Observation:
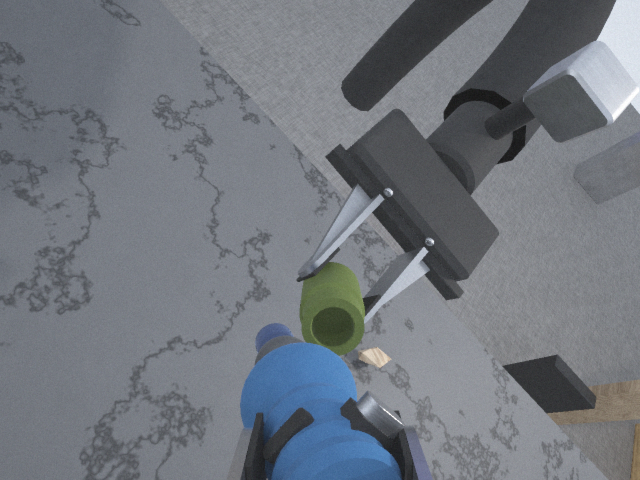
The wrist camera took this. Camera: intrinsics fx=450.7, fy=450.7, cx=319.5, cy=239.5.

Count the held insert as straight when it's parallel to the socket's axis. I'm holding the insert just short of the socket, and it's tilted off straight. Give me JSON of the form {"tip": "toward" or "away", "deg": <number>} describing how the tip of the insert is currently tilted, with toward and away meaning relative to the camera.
{"tip": "away", "deg": 2}

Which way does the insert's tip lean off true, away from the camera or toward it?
Away

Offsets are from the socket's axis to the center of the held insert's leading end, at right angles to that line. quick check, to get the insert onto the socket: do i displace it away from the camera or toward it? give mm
toward the camera, 5.4 mm

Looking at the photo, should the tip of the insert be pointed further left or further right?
It should be pointed further right.

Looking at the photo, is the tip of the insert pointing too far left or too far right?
It's pointing too far left.

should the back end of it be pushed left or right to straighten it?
left

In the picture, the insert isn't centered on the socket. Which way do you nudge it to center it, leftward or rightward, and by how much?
Rightward, 22.9 mm
